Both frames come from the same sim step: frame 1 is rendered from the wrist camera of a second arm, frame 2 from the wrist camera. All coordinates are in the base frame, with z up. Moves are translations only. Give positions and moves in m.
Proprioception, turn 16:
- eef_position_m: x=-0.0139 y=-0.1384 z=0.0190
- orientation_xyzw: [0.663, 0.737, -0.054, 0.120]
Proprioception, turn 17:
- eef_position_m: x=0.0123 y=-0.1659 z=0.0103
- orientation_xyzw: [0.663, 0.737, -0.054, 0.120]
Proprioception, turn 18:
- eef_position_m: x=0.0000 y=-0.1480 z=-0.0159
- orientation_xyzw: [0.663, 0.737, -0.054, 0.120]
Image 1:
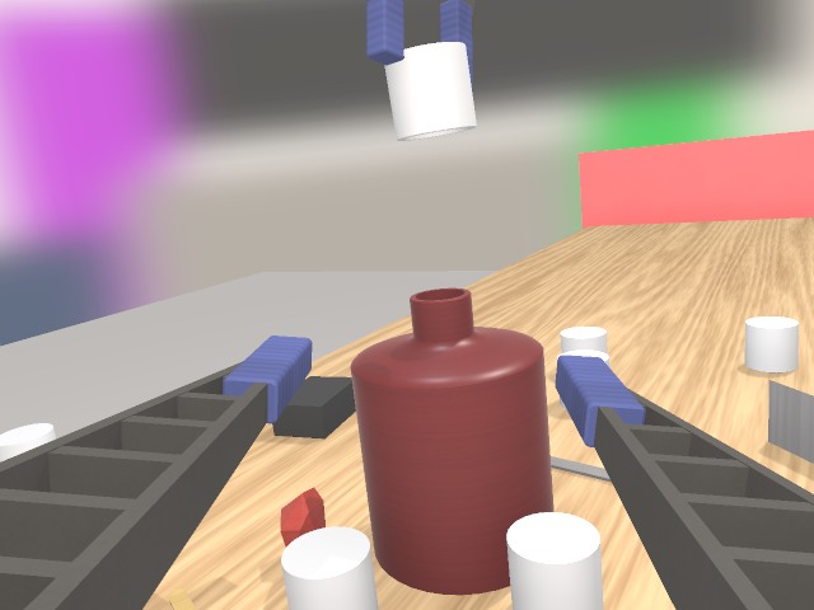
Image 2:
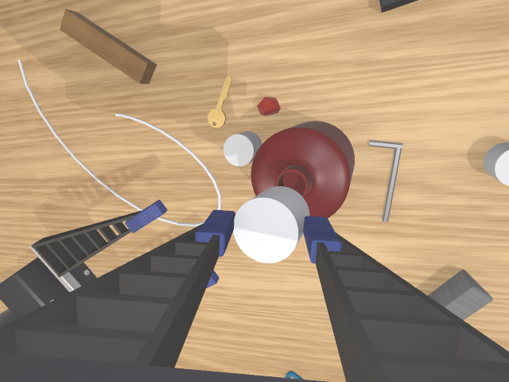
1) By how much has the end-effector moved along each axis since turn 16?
x=0.0139 y=-0.0096 z=-0.0349
